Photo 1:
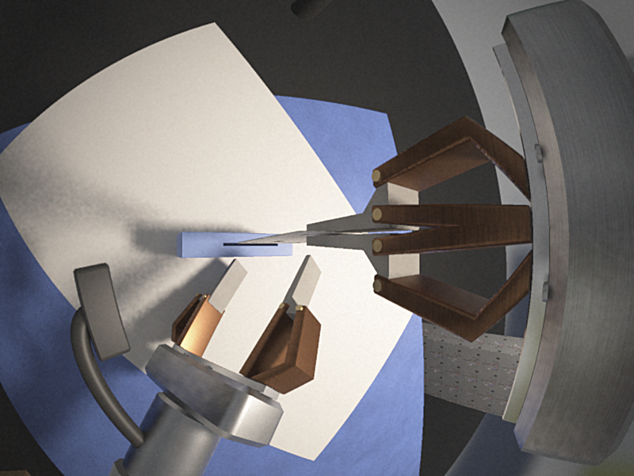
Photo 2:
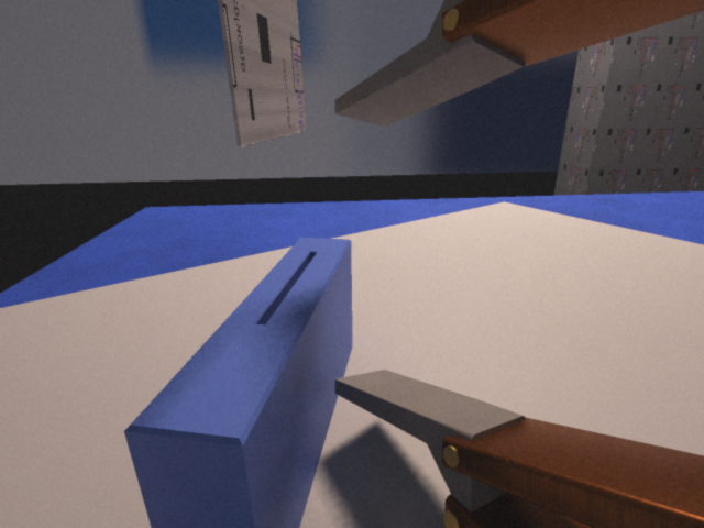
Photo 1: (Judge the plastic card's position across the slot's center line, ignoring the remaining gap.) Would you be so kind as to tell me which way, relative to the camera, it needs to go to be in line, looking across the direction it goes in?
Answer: Away from the camera
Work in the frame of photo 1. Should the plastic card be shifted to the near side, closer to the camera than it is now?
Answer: No
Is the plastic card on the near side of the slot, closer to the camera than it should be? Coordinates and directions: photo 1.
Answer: Yes
